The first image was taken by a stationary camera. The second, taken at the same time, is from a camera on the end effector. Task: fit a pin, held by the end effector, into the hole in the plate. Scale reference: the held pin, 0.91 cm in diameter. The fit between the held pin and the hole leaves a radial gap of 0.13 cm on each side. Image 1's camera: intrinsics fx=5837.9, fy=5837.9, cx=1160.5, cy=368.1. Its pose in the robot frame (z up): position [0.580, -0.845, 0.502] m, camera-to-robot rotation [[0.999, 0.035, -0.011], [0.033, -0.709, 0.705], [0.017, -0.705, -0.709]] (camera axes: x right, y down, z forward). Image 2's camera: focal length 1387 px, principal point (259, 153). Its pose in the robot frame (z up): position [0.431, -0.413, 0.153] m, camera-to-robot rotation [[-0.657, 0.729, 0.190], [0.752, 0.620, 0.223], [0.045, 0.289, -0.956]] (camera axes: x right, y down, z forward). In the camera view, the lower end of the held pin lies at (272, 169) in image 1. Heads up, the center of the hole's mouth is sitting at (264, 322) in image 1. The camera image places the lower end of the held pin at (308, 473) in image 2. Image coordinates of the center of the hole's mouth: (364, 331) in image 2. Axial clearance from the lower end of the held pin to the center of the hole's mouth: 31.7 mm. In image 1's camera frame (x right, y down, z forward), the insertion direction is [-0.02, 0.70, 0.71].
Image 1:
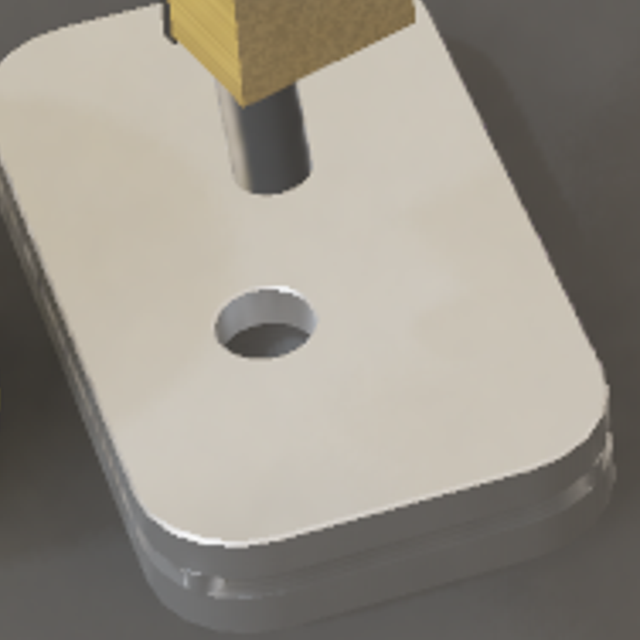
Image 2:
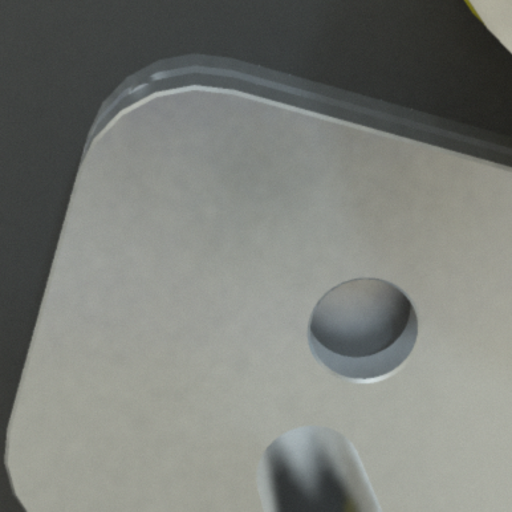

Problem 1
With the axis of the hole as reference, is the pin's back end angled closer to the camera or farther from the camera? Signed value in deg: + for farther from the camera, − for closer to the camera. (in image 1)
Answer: 4
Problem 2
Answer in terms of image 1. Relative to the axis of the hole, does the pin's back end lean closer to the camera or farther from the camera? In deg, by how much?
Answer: 4° farther
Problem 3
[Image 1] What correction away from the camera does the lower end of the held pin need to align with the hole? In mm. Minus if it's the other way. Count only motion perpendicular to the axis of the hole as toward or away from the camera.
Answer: 8.0
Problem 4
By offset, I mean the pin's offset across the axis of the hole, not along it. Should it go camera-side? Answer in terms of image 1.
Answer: No.
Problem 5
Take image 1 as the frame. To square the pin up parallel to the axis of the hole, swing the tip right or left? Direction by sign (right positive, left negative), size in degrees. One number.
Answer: -3
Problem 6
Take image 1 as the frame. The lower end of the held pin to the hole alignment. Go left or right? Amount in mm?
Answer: 3.1 mm left
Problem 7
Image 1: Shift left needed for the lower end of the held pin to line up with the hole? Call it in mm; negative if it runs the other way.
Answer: 3.1
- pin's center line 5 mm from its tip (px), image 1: (266, 135)
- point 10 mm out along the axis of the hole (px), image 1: (256, 261)
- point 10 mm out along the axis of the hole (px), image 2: (376, 371)
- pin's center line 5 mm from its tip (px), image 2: (319, 503)
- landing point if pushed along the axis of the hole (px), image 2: (285, 323)
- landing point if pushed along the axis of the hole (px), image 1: (297, 366)
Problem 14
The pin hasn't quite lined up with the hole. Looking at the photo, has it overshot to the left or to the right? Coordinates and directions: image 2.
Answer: It has overshot to the left.
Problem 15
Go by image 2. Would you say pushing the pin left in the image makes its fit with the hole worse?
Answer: Yes
